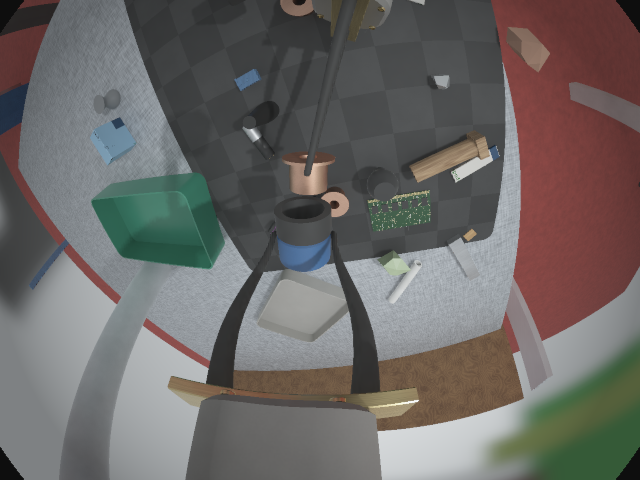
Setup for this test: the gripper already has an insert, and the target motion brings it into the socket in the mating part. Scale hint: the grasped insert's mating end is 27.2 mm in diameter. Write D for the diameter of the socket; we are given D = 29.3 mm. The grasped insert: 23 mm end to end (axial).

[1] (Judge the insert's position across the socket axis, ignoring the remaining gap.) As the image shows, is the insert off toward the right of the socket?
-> Yes

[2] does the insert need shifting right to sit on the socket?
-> no

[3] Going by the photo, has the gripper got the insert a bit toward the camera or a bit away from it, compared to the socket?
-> A bit away from the camera, 17.4 mm.
